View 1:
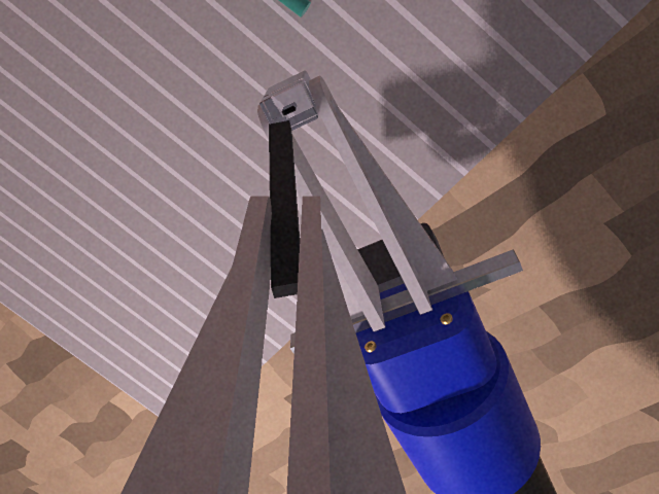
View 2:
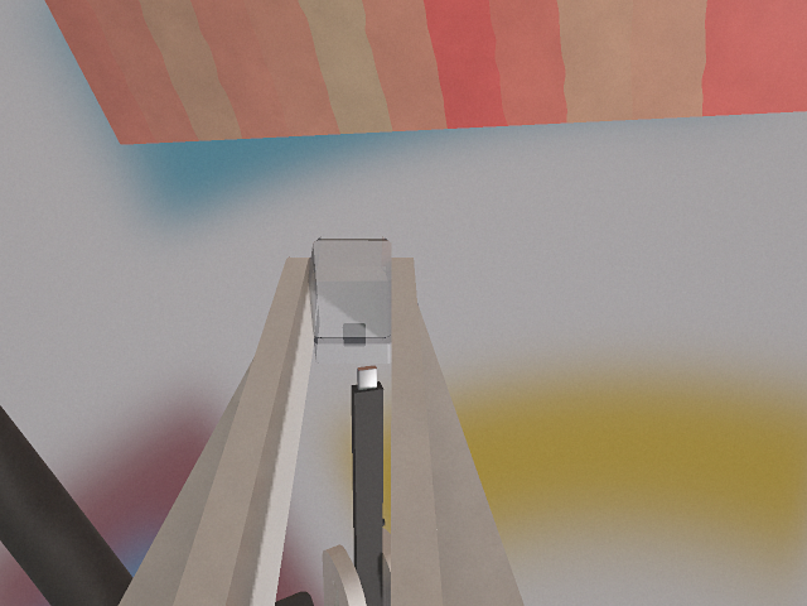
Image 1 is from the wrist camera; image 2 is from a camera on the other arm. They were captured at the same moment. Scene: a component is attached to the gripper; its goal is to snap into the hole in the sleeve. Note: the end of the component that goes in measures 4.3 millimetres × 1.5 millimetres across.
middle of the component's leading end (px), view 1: [279, 119]
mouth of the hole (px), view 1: [288, 110]
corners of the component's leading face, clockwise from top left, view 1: [272, 118], [286, 116], [287, 120], [273, 123]
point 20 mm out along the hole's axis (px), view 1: [282, 127]
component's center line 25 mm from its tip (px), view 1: [281, 160]
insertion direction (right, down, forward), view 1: [0.03, -0.44, 0.90]
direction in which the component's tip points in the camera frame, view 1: [-0.08, -0.63, 0.78]
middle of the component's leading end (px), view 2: [367, 367]
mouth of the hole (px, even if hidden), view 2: [354, 343]
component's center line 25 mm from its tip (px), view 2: [367, 460]
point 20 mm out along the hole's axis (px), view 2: [357, 407]
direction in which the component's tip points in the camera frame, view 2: [0.01, -0.90, -0.44]
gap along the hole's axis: 7 mm
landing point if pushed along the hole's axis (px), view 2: [366, 343]
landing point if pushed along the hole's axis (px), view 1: [282, 114]

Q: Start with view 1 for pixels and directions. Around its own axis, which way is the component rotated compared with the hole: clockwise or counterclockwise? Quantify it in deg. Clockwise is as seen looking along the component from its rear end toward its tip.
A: clockwise, 16°

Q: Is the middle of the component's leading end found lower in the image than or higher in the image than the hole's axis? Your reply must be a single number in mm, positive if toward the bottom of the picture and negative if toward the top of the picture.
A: 1

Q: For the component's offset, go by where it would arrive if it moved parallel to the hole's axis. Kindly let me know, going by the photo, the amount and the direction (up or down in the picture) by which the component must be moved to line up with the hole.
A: Up, 1 mm

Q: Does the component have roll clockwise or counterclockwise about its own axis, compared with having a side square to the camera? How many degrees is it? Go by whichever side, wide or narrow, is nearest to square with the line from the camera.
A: counterclockwise, 10°

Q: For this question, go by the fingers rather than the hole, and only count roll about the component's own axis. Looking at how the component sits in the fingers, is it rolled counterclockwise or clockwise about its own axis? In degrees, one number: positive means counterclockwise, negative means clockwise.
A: 9

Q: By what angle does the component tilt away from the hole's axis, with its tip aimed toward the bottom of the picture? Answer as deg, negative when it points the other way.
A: -12

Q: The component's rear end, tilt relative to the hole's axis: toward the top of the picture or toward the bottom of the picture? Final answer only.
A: down

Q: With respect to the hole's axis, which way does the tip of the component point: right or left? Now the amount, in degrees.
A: left, 6°

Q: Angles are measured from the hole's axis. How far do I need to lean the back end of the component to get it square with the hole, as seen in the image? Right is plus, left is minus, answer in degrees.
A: -6°

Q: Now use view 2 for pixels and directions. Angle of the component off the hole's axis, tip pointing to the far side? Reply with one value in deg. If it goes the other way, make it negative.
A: 14

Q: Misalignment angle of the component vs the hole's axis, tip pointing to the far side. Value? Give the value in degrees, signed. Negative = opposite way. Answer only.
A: 14
